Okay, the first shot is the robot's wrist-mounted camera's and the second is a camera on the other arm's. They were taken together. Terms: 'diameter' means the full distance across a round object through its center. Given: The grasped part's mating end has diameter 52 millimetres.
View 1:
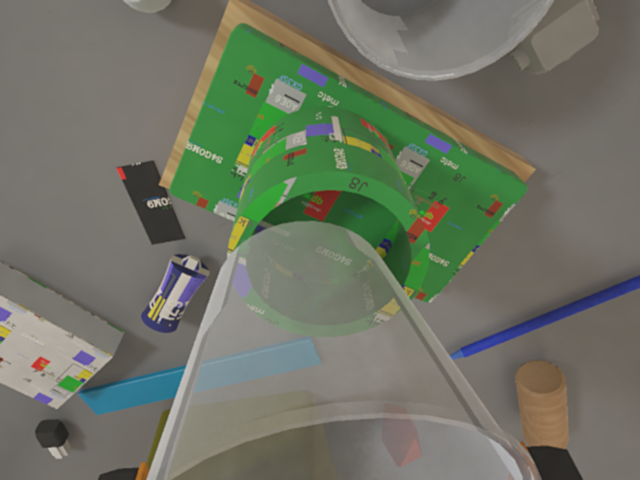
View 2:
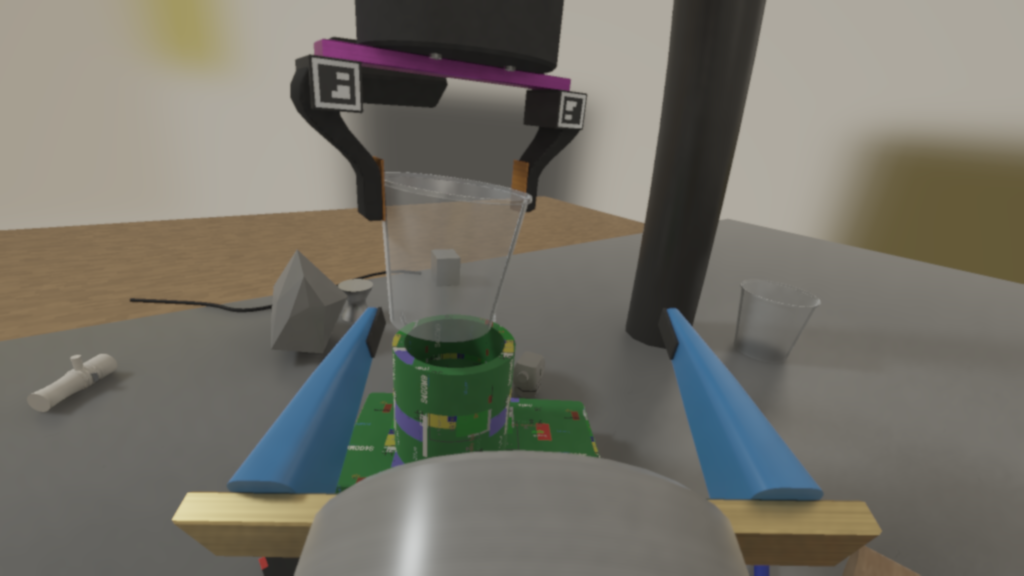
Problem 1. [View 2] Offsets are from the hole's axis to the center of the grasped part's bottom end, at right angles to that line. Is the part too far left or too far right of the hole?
left

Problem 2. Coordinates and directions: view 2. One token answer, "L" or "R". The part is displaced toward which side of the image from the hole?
L

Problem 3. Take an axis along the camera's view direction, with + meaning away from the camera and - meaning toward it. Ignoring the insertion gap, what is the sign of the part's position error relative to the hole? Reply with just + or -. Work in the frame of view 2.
-

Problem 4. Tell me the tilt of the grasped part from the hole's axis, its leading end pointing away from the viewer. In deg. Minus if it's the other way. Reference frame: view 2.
-2.5
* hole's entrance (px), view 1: (328, 264)
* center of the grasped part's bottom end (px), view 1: (302, 295)
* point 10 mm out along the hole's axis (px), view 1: (330, 283)
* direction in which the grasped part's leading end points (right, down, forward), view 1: [-0.11, -0.53, 0.84]
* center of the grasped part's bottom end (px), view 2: (441, 319)
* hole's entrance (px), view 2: (455, 340)
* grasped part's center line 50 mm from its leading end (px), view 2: (452, 224)
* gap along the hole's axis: 15.0 mm
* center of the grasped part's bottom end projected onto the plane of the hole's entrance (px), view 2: (441, 344)
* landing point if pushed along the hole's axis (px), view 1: (302, 266)

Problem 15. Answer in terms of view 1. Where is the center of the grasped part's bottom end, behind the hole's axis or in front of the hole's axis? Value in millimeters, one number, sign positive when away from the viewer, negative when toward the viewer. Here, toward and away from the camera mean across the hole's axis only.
0.4

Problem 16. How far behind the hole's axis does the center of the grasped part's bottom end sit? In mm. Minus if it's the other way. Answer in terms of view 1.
0.4

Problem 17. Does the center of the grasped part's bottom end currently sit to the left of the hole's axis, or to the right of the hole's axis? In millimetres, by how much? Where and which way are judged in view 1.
left, 8.6 mm

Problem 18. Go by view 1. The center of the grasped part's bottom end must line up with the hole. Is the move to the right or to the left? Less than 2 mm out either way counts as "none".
right
